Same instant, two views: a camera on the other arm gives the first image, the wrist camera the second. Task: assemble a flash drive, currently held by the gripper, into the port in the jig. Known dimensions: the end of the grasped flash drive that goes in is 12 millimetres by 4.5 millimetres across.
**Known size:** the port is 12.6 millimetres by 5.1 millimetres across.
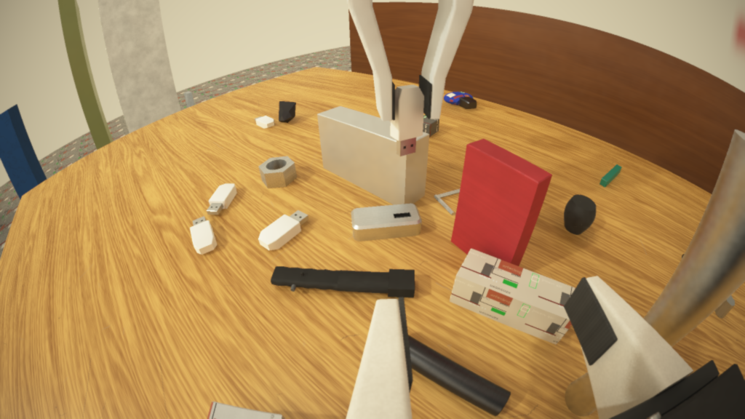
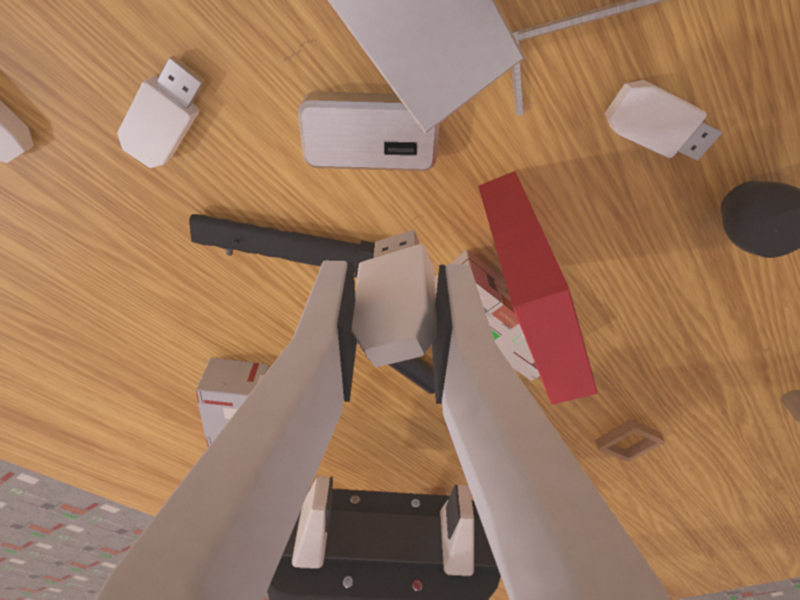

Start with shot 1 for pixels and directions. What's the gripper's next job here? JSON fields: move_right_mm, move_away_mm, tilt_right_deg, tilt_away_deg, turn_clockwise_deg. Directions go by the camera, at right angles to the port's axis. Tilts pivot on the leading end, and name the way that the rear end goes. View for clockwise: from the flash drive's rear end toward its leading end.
{"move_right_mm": -0.9, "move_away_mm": 5.9, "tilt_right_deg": 0, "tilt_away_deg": 0, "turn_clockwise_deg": 22}

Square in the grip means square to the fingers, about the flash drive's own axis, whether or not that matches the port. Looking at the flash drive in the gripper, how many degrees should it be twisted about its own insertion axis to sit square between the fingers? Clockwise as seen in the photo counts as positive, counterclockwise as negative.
22°

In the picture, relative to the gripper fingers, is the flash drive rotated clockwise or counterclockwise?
It's rotated counterclockwise.

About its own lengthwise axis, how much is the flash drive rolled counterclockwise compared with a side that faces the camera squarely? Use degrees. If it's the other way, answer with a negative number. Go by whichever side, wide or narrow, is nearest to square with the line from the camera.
35
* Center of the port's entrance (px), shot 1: (402, 215)
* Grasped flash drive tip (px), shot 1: (406, 153)
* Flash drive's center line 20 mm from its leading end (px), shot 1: (406, 123)
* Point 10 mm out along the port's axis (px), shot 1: (402, 204)
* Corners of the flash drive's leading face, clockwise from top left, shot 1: (396, 154), (411, 149), (415, 152), (399, 156)
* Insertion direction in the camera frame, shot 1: [0.02, 0.79, 0.61]
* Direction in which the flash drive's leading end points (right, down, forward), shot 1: [0.02, 0.79, 0.61]
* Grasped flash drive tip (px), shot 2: (397, 241)
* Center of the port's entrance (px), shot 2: (400, 148)
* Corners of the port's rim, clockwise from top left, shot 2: (383, 141), (417, 142), (417, 155), (383, 154)
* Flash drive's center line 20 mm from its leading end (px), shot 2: (396, 284)
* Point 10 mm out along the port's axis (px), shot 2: (400, 159)
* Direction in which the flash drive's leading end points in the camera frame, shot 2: [0.01, -0.65, 0.76]
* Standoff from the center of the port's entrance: 54.6 mm
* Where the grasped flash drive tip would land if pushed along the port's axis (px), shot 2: (399, 163)
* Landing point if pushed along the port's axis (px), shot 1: (403, 220)
